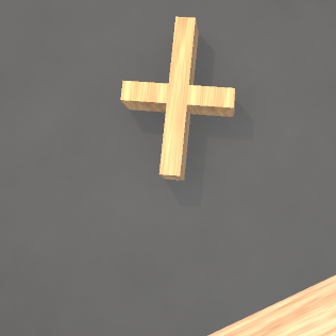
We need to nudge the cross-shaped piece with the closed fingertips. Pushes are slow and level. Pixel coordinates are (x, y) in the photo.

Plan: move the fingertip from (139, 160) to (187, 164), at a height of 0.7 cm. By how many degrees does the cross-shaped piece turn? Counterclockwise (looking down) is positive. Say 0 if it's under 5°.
23

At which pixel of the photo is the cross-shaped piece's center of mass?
(179, 99)

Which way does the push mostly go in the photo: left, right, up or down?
right
